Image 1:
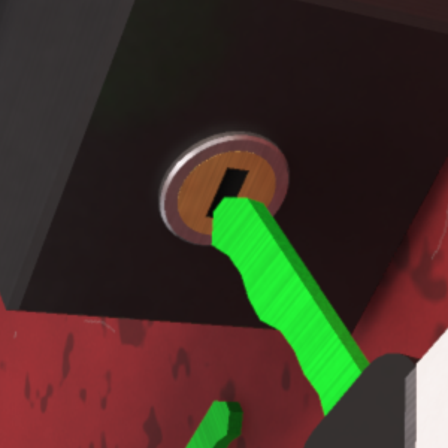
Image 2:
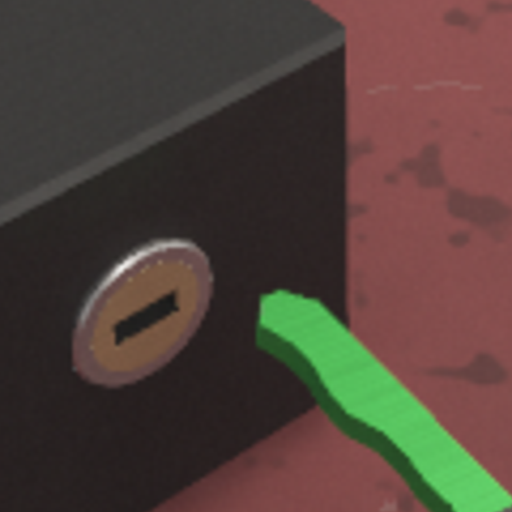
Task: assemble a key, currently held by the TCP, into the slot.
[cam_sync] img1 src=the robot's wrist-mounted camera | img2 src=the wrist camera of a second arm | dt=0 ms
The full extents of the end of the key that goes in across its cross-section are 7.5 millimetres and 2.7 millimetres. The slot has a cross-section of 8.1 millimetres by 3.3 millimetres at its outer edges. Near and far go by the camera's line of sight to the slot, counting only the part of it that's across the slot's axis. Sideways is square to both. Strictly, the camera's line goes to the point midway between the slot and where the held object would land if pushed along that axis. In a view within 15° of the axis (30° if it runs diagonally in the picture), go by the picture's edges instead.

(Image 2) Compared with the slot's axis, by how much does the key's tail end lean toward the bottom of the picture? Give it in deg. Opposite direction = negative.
+4

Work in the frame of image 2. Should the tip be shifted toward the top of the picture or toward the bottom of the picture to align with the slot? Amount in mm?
down, 9.3 mm

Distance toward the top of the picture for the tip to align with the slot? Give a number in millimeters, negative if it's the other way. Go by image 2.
-9.3

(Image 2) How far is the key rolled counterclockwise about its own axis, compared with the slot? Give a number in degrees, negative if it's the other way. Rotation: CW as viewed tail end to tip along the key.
-14

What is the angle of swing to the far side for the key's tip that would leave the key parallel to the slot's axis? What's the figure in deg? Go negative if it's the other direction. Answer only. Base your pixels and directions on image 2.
+4

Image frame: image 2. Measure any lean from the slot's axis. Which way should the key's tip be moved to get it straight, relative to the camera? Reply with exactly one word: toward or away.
away
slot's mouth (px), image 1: [227, 193]
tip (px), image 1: [227, 207]
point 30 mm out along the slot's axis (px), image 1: [312, 346]
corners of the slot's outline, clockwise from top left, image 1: [227, 167], [249, 170], [227, 219], [204, 217]
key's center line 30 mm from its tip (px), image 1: [338, 381]
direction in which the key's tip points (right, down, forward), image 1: [-0.47, -0.71, 0.52]
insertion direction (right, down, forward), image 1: [-0.42, -0.69, 0.59]
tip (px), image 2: [268, 304]
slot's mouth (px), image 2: [146, 317]
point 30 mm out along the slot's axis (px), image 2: [329, 490]
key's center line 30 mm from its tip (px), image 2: [463, 506]
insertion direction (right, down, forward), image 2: [-0.64, -0.47, 0.61]
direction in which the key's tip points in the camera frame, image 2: [-0.62, -0.54, 0.56]
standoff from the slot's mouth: 12.8 mm
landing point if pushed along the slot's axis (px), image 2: [192, 236]
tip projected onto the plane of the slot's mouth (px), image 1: [192, 145]

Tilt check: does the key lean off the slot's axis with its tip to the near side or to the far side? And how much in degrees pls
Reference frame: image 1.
near side, 5°

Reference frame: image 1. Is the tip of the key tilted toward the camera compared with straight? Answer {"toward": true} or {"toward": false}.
{"toward": true}
